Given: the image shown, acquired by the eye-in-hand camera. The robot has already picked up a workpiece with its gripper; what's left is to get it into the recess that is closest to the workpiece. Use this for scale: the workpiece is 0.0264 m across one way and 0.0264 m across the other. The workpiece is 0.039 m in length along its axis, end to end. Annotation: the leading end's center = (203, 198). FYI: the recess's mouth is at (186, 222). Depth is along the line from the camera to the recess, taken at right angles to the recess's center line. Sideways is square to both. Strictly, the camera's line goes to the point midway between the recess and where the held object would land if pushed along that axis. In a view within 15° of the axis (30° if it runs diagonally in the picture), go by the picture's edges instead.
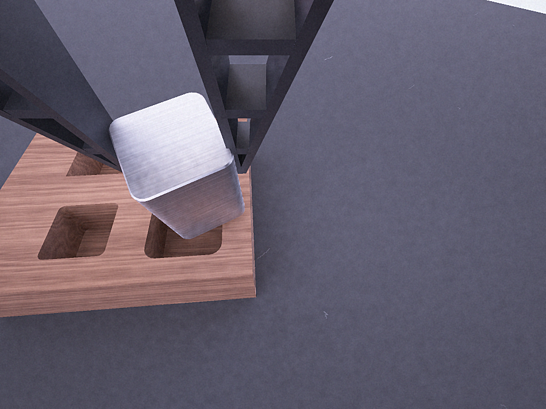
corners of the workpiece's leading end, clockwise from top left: (161, 185), (220, 160), (246, 212), (184, 241)
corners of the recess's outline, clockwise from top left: (155, 195), (223, 192), (221, 253), (141, 259)
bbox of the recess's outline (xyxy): [141, 192, 223, 259]
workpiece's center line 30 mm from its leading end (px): (180, 159)
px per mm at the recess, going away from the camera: 2.1
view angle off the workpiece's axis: 26°
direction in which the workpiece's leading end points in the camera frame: [-0.02, 0.36, 0.93]
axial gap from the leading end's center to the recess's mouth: 3.9 mm
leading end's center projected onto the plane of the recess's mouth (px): (205, 204)
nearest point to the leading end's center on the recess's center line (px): (183, 217)
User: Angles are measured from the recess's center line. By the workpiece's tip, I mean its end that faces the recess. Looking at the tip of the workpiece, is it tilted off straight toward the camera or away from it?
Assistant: Away
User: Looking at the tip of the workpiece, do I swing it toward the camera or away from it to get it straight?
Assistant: Toward
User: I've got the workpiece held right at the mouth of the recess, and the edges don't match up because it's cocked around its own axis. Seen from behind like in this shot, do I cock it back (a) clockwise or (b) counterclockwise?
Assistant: a
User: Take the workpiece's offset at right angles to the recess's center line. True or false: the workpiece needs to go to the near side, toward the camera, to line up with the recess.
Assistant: True
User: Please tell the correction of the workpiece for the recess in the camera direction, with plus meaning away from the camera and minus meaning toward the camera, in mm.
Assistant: -4.9 mm
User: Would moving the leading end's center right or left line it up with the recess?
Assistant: left
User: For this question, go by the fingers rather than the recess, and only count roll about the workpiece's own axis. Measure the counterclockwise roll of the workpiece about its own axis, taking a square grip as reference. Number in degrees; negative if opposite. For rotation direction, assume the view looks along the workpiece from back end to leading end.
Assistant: 27
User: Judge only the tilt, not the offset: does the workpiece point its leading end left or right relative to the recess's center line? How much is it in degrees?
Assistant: right, 6°
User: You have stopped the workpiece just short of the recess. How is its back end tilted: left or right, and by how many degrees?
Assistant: Left, 6°
